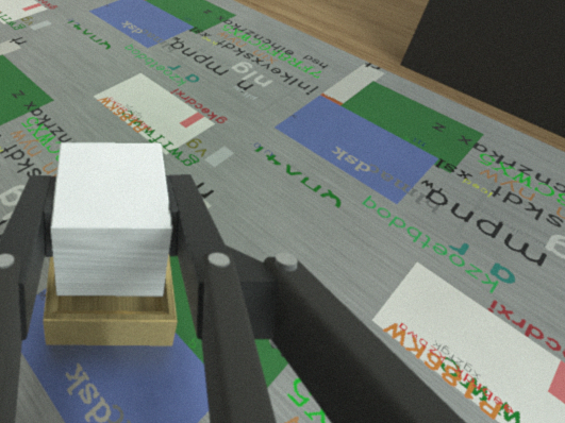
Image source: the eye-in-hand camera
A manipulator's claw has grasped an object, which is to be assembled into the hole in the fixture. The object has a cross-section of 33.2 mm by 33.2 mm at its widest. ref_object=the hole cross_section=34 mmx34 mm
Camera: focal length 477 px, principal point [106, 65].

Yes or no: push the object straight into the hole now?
Yes. It's lined up and straight, so push it straight in.
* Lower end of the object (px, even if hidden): [109, 249]
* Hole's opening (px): [109, 259]
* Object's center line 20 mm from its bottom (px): [110, 211]
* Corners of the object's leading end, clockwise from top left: [65, 211], [153, 211], [161, 295], [58, 294]
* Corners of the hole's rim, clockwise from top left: [64, 219], [154, 220], [162, 308], [57, 307]
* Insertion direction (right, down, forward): [-0.01, 0.82, 0.57]
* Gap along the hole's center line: 6.3 mm
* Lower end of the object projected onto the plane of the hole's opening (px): [109, 260]
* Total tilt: 1°
